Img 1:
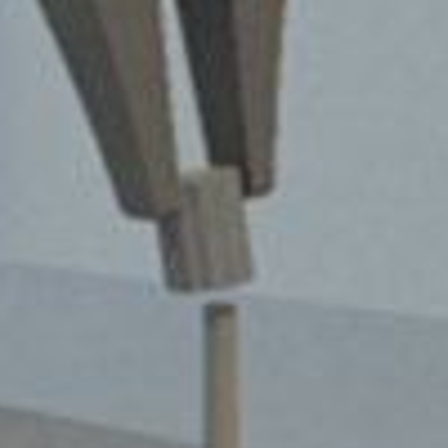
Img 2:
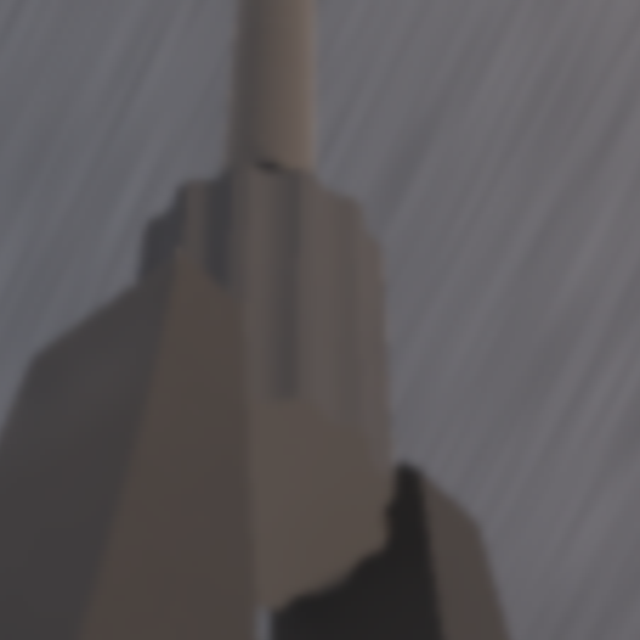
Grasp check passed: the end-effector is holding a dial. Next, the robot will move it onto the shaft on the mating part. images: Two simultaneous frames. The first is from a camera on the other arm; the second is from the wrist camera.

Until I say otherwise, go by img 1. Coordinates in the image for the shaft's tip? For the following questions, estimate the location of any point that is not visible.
(220, 306)
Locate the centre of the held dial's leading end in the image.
(210, 282)
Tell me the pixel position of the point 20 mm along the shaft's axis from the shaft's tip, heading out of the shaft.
(220, 188)
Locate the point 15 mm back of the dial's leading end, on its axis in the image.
(197, 195)
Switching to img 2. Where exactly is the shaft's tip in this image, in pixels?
(265, 205)
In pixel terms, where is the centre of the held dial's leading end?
(260, 264)
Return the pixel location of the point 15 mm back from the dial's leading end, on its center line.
(254, 453)
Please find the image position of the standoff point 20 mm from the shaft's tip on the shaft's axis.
(255, 405)
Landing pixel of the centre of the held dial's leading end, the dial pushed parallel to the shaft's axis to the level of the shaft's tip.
(261, 229)
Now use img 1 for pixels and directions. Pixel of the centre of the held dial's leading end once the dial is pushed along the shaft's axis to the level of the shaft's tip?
(210, 305)
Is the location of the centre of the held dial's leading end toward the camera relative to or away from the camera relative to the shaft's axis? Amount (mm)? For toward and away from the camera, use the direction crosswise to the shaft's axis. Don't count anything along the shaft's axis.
away, 0.3 mm
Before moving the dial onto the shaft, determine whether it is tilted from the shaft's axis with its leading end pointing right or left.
right
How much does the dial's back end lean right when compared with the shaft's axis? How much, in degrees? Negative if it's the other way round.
-9
